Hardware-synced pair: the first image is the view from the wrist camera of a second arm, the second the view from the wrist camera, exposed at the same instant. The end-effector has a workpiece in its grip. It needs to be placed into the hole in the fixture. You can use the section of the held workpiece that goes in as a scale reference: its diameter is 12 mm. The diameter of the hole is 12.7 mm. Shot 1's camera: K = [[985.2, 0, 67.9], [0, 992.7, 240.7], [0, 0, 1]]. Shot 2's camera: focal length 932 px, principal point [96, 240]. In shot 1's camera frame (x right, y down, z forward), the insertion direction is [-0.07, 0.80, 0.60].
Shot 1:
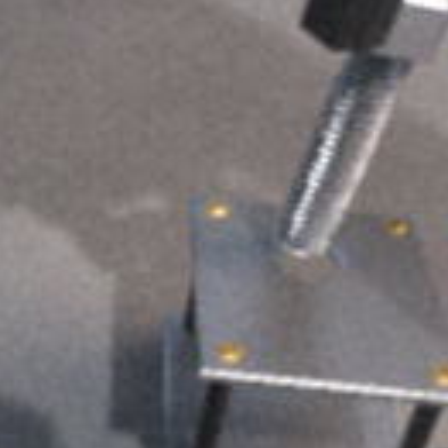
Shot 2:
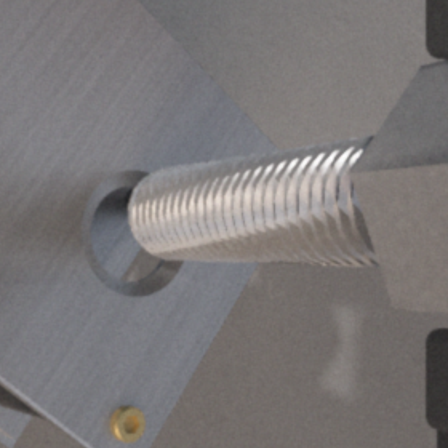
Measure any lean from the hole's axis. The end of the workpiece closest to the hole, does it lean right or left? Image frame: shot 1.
It leans left.
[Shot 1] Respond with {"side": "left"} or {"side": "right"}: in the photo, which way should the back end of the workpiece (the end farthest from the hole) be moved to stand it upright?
{"side": "left"}
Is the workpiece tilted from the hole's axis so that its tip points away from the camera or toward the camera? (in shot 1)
Away
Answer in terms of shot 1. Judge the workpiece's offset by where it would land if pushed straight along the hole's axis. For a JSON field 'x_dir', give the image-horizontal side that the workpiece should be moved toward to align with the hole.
right
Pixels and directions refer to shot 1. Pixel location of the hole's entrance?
[310, 256]
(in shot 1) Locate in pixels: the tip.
[299, 238]
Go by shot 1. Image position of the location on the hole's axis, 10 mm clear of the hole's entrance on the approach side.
[320, 218]
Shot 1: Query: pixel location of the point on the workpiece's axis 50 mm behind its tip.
[390, 35]
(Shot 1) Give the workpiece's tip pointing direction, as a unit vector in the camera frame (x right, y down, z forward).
[-0.17, 0.73, 0.67]
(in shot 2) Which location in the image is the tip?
[168, 213]
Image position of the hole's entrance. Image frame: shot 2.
[136, 233]
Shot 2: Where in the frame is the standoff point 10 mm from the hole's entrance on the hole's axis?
[180, 230]
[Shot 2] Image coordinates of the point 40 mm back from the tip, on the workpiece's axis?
[370, 202]
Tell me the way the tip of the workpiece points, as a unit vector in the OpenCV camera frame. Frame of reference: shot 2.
[-0.38, 0.00, 0.92]
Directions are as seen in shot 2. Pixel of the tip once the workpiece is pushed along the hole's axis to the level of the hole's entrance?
[150, 215]
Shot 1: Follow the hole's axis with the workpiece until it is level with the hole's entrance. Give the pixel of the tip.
[295, 254]
